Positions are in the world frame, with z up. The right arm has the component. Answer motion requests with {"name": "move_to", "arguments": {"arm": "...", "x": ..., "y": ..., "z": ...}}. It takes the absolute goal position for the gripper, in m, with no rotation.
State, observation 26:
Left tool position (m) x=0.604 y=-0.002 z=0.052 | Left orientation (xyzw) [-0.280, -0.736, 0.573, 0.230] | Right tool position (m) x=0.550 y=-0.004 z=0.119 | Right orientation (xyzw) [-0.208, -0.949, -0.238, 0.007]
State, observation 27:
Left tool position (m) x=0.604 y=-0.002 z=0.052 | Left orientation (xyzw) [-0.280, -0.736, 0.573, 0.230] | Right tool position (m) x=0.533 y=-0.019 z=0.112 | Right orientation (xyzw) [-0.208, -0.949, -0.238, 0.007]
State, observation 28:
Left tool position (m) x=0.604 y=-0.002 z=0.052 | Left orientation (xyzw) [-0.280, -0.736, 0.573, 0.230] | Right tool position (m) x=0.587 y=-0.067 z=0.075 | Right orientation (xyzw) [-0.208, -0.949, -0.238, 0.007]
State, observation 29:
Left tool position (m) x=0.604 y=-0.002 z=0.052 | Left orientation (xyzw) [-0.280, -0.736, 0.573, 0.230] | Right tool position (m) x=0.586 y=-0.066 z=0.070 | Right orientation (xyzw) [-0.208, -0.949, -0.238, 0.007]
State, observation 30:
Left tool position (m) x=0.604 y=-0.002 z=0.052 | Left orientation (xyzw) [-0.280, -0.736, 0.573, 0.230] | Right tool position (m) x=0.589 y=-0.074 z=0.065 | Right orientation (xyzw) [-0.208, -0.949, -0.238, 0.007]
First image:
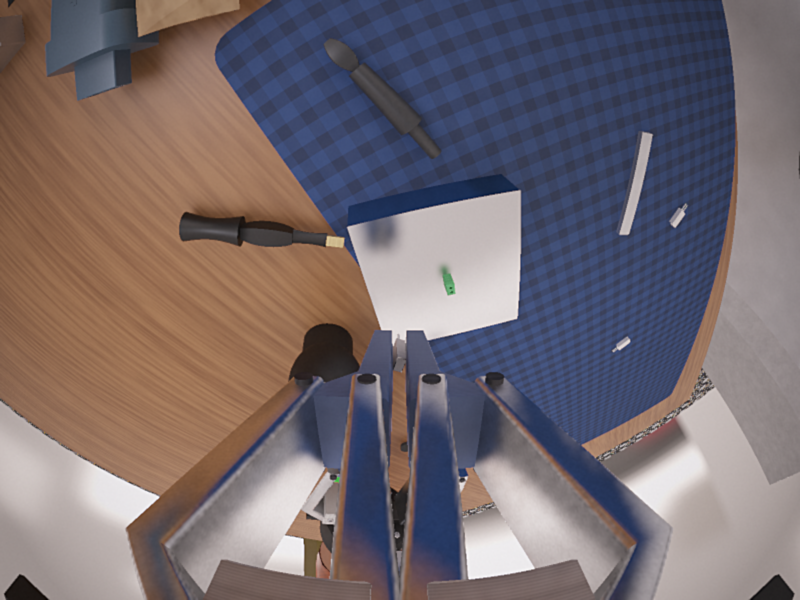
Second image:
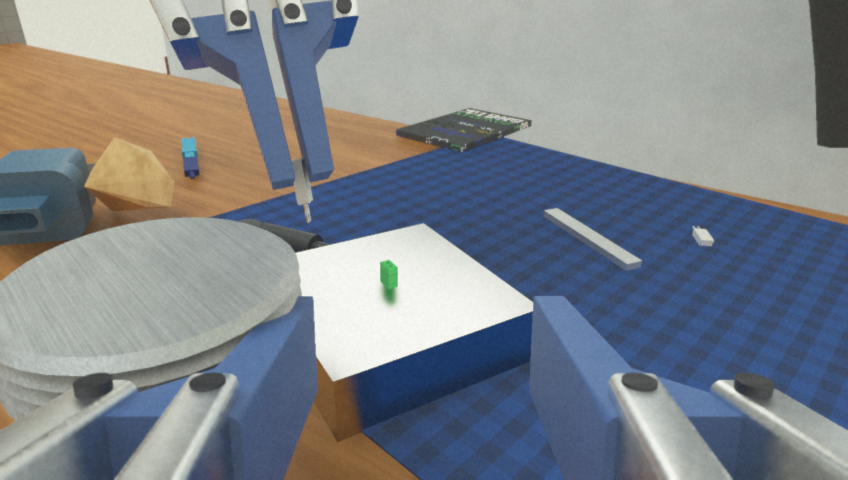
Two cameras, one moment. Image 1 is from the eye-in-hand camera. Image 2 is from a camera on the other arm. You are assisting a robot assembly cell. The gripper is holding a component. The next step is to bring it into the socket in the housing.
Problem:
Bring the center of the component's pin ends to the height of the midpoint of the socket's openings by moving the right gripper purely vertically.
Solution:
{"name": "move_to", "arguments": {"arm": "right", "x": 0.589, "y": -0.074, "z": 0.043}}
